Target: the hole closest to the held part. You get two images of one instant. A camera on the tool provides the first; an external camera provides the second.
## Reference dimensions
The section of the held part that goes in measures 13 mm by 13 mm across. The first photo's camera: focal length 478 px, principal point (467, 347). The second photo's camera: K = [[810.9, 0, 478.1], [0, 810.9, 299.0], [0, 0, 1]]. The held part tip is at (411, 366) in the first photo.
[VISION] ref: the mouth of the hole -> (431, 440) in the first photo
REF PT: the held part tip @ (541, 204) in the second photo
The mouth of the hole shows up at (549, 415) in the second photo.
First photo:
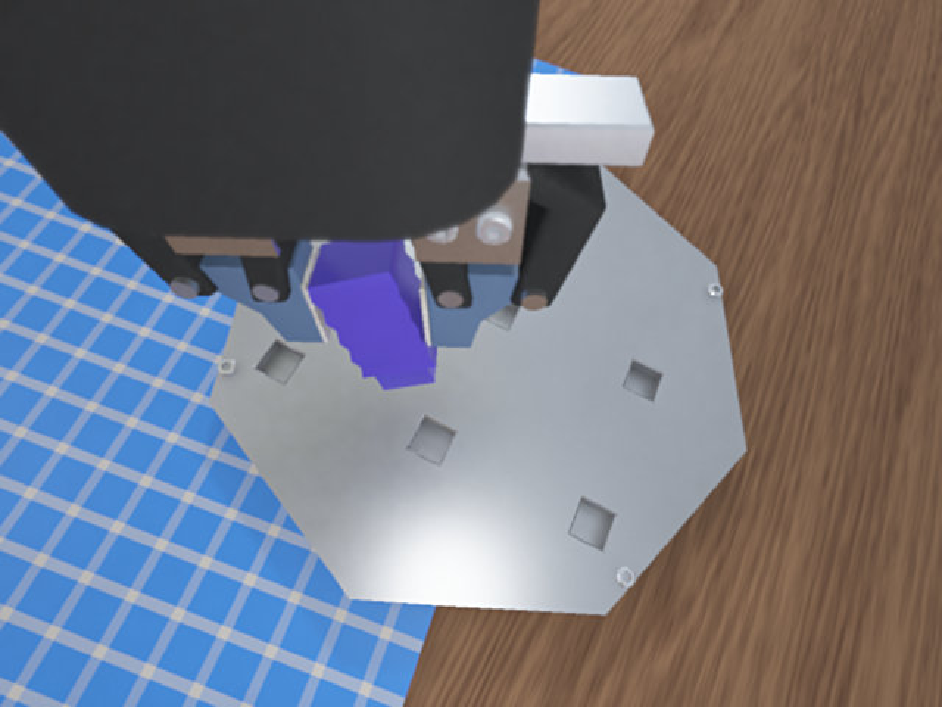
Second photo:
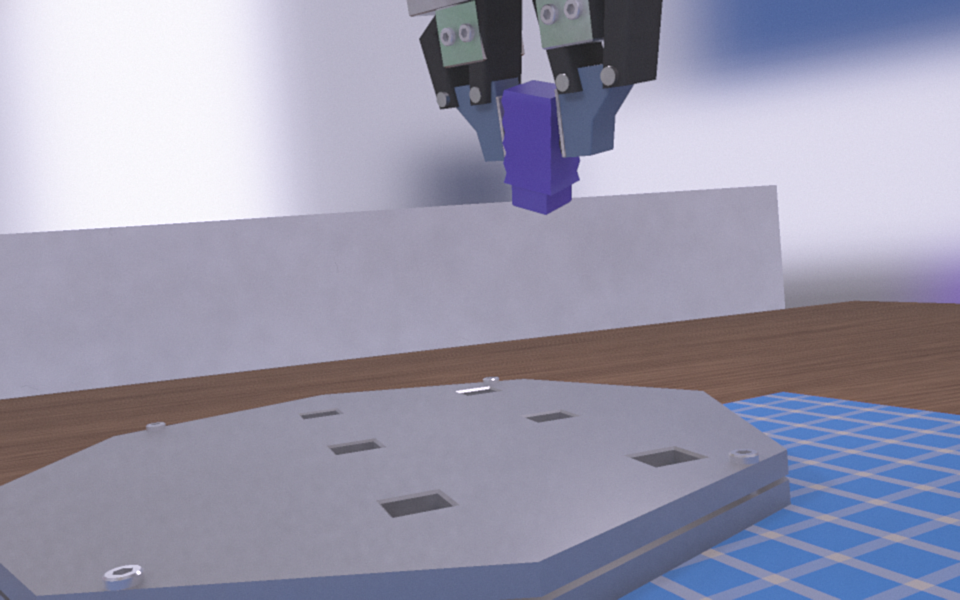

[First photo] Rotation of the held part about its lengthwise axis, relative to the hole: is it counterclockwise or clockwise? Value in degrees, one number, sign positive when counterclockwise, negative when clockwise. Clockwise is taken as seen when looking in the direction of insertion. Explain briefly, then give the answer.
Across its tip, its midline runs from (388, 370) to (435, 363)
Matched to the hole, that would run from (392, 361) to (432, 372)
So it's rolled about 27° counterclockwise
Answer: +27

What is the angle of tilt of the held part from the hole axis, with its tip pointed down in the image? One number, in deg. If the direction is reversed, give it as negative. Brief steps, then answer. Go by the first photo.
Tip at (411, 366)
30 mm back along its center line: (363, 277)
If it were straight, that would be at (411, 312)
The difference has a component of 40.4 px up in the image
At about 4.48 px/mm, that's 40.4 / 4.48 = 9.0 mm
Its back end leans asin(9.0 / 30) = 17° that way, so its tip points down in the image
Answer: +17

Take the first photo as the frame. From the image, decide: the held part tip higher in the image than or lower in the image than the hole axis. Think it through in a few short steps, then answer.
Tip at (411, 366), hole at (431, 440)
Gap along the axis ≈ 66.8 mm
Pushed straight in, it lands at (412, 428)
Its miss has a component of 11.5 px up in the image
Scale that way ≈ 2.64 px/mm
Offset = 11.5 / 2.64 = 4.4 mm
Answer: Higher

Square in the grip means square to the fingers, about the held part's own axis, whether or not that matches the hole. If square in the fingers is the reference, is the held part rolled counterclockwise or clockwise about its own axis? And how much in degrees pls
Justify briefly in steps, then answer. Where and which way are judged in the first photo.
Across its tip, its midline runs from (388, 370) to (435, 363)
Square in the fingers, that would run from (388, 369) to (435, 363)
So it's rolled about 2° counterclockwise
Answer: Counterclockwise, 2°
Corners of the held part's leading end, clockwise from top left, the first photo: (391, 351), (436, 344), (434, 383), (385, 390)
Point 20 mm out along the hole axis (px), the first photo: (433, 427)
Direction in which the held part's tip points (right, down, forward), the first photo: [0.24, 0.63, 0.74]
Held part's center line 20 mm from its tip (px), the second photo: (541, 140)
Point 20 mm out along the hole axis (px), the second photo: (544, 353)
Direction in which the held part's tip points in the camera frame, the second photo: [0.04, 0.87, 0.49]
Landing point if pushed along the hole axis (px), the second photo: (559, 420)
